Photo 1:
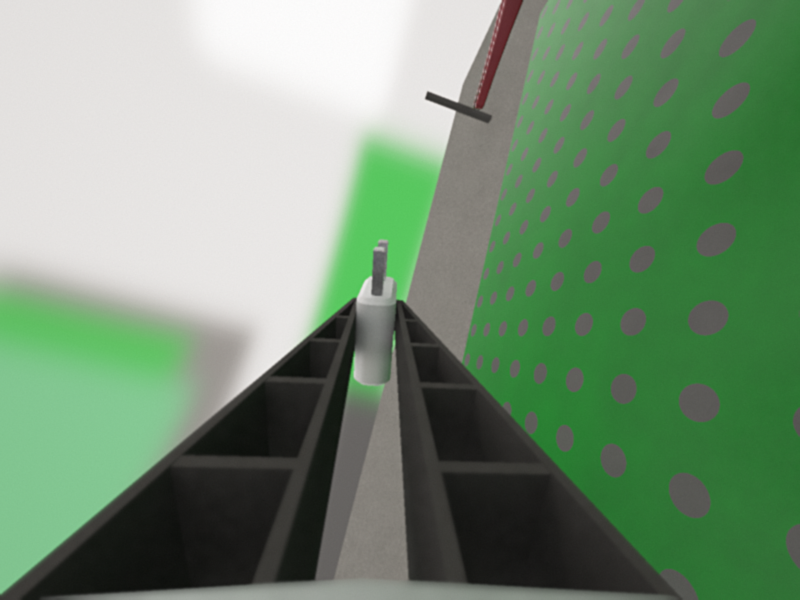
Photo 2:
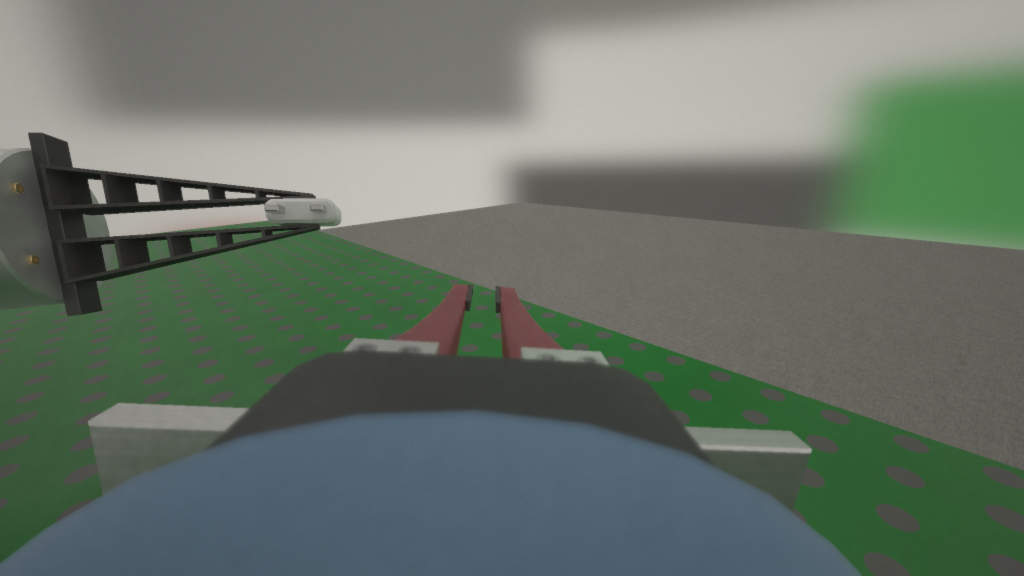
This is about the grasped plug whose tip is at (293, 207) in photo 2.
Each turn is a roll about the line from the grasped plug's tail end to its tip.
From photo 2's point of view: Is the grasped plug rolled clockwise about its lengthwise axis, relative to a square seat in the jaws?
Yes

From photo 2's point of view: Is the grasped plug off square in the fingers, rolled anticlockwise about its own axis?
No
